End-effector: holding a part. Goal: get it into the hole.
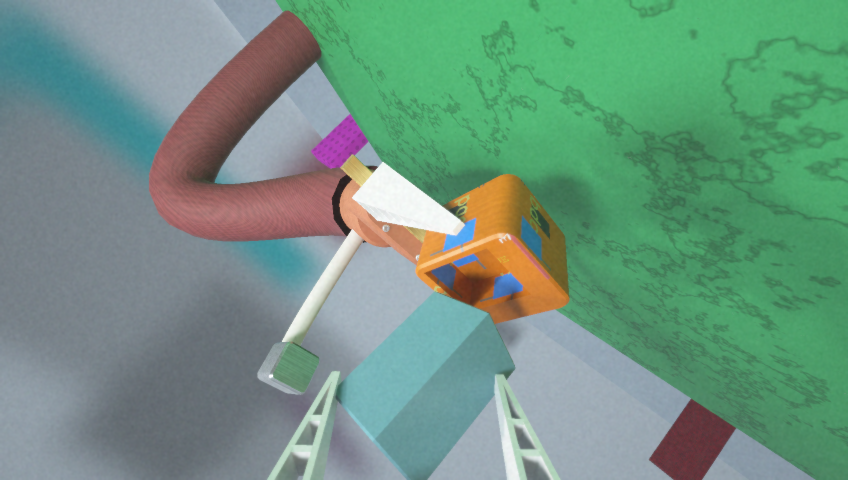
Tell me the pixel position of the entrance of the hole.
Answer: x=476, y=283
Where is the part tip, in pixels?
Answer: x=475, y=327
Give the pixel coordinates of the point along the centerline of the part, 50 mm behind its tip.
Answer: x=389, y=421
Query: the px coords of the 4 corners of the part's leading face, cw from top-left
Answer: x=438, y=292, x=489, y=312, x=514, y=364, x=463, y=338
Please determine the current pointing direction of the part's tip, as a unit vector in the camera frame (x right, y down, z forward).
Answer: [0.69, -0.61, 0.40]
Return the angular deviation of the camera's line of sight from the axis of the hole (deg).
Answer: 53°
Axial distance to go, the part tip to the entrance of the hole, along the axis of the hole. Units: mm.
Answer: 21.4 mm
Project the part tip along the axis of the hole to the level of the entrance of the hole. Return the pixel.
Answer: x=480, y=286
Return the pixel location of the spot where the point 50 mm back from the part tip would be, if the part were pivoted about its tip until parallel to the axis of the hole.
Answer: x=458, y=458
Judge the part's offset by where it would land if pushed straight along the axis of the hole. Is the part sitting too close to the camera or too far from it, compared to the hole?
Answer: Too far
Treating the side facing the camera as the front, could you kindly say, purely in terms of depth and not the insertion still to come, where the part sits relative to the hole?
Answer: Behind it
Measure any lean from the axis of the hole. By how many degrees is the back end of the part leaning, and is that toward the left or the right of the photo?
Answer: 32°, toward the left.
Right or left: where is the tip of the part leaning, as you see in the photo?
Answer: right
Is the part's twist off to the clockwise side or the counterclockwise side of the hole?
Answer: clockwise
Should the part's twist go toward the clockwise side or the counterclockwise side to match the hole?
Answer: counterclockwise
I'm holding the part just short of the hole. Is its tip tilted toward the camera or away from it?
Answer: Toward the camera.
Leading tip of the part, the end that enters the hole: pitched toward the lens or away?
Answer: Toward the lens
